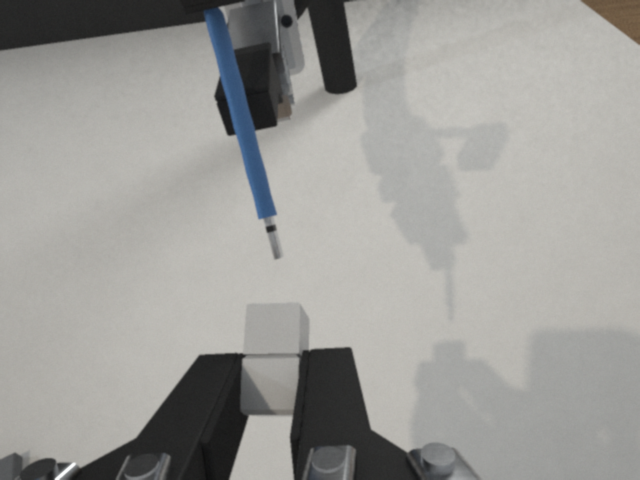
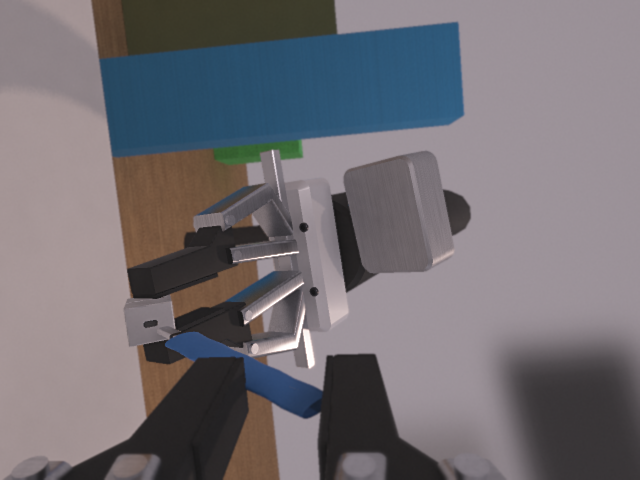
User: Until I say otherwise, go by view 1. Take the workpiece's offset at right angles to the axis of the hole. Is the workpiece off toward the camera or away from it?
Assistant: toward

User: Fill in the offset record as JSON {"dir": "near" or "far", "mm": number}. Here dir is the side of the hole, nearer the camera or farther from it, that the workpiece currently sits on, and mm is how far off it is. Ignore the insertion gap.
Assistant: {"dir": "near", "mm": 3.5}

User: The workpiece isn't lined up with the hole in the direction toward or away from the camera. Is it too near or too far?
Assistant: Too near

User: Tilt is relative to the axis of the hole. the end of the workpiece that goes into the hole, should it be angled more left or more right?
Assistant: left

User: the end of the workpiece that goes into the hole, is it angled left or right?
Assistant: right

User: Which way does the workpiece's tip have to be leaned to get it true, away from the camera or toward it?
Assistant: Toward

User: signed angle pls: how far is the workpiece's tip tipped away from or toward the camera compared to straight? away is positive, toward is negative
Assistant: +27°

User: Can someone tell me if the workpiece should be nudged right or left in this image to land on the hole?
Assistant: It should be nudged right.
